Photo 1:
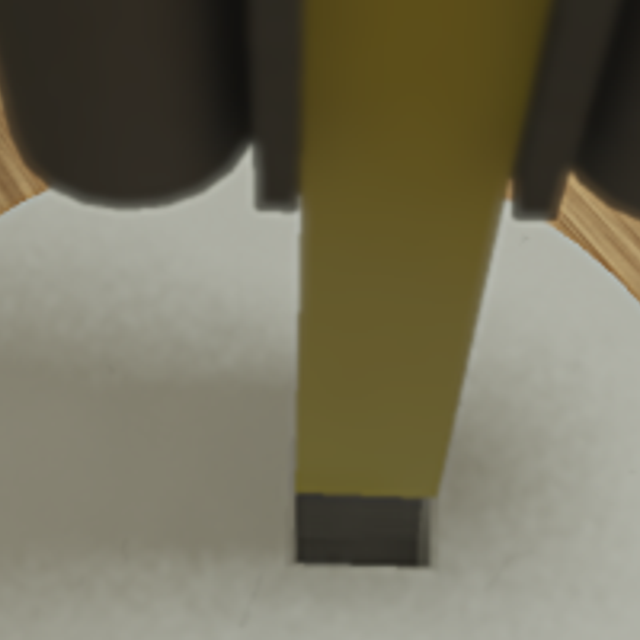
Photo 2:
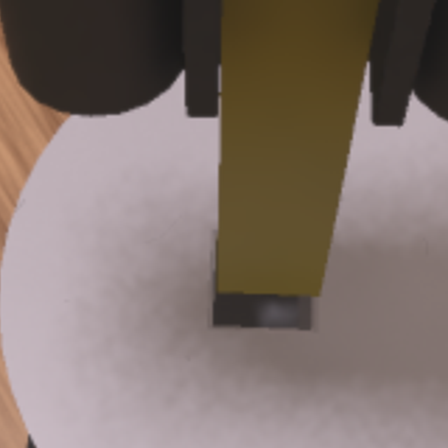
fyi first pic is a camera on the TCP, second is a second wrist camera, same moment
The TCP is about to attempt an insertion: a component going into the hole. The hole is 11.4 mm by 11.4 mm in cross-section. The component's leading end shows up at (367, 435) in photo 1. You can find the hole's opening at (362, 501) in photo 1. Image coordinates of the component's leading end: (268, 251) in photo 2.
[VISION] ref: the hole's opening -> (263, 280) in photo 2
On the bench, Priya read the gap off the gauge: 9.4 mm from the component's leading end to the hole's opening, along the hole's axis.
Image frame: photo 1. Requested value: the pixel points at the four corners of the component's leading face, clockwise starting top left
(307, 379), (429, 384), (428, 493), (303, 488)
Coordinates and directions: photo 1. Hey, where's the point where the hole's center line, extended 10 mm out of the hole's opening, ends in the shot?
(367, 439)
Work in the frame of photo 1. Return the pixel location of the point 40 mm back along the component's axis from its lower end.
(406, 92)
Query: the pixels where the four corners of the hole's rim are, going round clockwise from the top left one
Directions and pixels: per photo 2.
(216, 233), (312, 238), (312, 328), (212, 323)
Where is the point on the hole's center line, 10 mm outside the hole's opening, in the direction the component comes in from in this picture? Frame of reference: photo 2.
(269, 243)
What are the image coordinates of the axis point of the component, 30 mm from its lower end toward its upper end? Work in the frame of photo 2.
(286, 80)
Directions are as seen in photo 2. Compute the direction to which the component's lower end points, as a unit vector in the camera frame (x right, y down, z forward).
[0.01, 0.42, 0.91]
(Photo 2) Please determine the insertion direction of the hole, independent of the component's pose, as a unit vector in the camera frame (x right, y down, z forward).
[-0.01, 0.35, 0.94]
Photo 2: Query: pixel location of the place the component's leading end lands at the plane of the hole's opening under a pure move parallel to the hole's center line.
(263, 286)
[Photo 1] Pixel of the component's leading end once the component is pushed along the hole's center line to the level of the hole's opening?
(363, 494)
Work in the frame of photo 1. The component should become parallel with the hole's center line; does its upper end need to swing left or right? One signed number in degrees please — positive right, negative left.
-1
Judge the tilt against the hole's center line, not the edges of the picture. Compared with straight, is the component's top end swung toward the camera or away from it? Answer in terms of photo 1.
The top end is swung toward the camera.
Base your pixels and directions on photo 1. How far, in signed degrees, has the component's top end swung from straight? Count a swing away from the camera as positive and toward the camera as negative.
-4°
